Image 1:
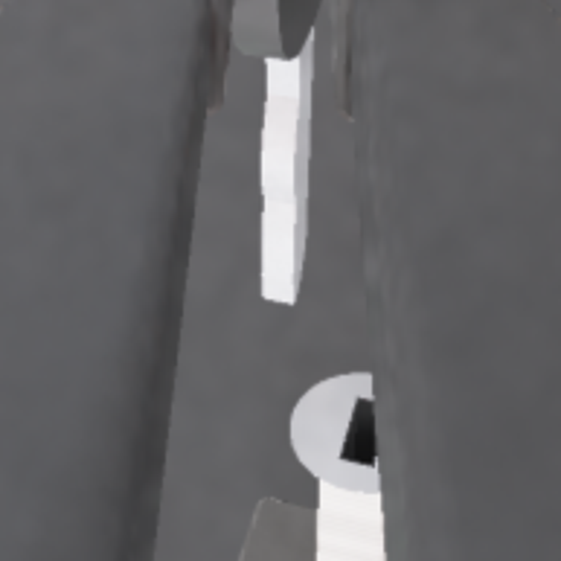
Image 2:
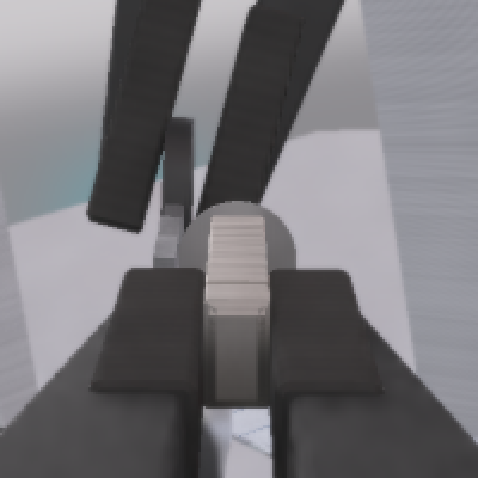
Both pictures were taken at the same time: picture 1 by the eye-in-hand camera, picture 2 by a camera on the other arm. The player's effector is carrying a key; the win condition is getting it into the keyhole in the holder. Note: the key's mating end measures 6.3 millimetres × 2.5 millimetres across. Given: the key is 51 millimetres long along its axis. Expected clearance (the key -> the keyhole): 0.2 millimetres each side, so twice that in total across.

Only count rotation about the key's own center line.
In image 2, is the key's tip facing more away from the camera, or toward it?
Toward
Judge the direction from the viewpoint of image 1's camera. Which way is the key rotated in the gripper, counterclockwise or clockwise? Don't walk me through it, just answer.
Clockwise
